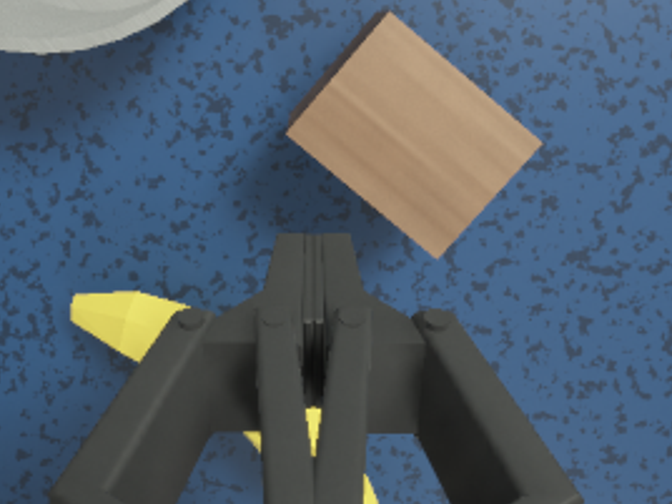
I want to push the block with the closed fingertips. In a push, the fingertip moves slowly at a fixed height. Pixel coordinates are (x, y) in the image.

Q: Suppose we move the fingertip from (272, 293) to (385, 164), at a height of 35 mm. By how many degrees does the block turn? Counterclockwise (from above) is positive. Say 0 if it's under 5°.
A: 0
